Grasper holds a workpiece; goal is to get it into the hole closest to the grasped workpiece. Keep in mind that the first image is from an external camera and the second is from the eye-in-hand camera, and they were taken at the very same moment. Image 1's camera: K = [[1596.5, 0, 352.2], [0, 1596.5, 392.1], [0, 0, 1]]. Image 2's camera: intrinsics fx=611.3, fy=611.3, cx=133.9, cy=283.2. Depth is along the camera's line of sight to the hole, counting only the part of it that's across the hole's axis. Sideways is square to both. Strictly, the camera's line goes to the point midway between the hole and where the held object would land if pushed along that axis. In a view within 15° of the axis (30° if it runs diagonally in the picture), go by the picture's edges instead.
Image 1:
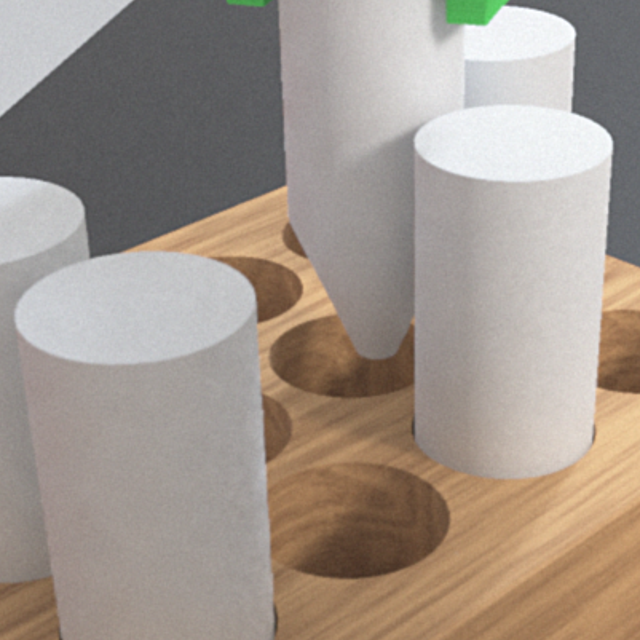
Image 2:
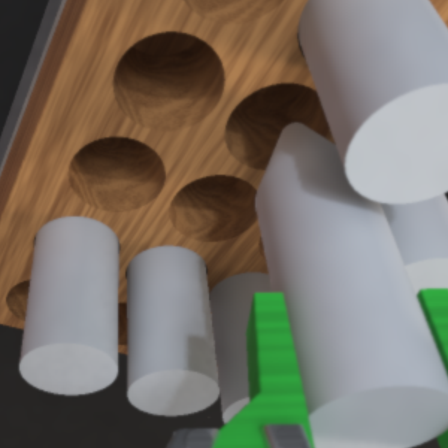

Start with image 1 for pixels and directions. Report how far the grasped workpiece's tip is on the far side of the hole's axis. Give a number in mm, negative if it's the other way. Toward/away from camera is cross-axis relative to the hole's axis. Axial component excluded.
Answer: -1.6

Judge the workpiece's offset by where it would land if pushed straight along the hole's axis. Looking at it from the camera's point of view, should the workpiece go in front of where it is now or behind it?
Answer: behind

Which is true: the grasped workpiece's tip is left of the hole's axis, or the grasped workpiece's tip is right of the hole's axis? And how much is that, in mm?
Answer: 4.1 mm right

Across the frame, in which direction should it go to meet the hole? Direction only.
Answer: left

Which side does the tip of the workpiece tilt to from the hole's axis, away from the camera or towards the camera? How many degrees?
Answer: 0°

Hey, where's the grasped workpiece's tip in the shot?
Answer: [377, 348]

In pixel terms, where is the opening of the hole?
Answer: [353, 353]

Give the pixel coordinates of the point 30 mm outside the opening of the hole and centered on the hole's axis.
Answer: [349, 192]

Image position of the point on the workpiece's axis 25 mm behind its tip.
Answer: [375, 213]

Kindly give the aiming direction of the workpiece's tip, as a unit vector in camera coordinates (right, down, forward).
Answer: [0.02, 0.86, 0.52]

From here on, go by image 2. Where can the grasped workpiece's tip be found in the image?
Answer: [294, 133]

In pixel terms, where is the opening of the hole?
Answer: [277, 129]

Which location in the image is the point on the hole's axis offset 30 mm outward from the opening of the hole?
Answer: [296, 203]

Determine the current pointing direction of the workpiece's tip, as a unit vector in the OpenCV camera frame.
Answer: [-0.01, -0.77, 0.64]

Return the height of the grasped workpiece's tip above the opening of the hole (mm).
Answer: 1.8

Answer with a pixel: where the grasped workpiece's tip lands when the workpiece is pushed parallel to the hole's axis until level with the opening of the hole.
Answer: [292, 129]

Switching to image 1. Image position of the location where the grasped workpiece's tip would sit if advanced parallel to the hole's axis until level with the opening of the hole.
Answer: [377, 357]

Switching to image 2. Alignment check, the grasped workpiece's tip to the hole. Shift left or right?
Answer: left

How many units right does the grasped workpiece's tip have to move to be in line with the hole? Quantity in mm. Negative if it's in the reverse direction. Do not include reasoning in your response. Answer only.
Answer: -4.0

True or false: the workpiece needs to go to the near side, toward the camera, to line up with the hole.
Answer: True
